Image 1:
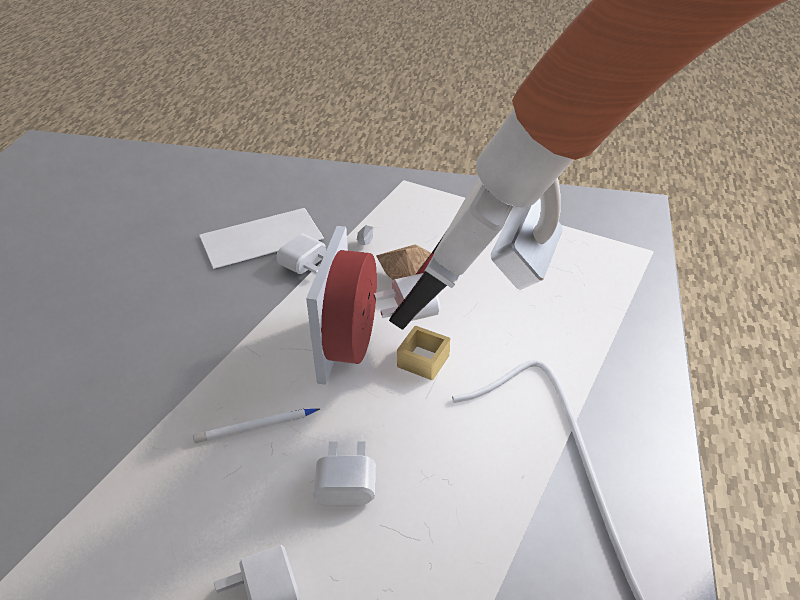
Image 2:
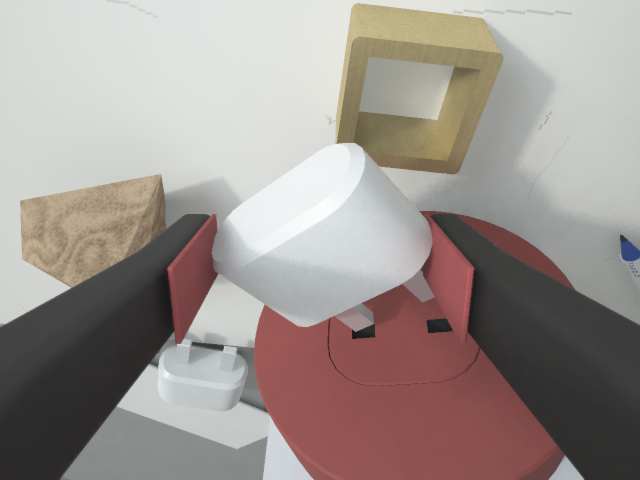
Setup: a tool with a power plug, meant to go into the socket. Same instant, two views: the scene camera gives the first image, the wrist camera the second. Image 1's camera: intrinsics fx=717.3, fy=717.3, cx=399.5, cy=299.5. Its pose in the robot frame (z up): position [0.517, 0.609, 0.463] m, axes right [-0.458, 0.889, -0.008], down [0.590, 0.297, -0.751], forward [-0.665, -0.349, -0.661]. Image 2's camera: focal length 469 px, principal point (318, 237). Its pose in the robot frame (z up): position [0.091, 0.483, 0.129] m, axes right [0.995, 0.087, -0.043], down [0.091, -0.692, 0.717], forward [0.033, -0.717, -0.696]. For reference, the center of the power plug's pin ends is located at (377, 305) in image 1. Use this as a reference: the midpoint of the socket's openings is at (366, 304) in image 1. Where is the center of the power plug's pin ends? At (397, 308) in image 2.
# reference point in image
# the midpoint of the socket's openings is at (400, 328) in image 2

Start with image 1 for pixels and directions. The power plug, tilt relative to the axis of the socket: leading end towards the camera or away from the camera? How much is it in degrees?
towards, 20 degrees
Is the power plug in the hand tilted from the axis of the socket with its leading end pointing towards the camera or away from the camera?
towards
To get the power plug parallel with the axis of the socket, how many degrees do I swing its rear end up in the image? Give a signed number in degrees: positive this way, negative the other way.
-19
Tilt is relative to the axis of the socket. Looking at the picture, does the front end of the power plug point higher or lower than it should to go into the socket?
lower
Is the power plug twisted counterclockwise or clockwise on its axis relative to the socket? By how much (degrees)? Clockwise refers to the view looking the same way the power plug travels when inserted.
counterclockwise, 3 degrees
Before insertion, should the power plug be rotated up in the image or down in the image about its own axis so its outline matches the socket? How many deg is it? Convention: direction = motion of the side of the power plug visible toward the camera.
up, 3 degrees
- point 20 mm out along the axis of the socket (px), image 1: (389, 307)
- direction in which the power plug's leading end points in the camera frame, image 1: [-0.96, 0.22, -0.20]
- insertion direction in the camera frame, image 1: [-0.98, -0.11, 0.14]
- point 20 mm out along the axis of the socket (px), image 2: (394, 286)
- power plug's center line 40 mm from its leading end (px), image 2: (303, 228)
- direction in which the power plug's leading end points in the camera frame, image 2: [0.63, 0.54, 0.55]
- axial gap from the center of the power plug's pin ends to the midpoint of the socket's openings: 10.2 mm
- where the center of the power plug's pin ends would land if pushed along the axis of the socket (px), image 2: (400, 328)
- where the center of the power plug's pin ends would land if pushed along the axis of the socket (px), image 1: (366, 304)
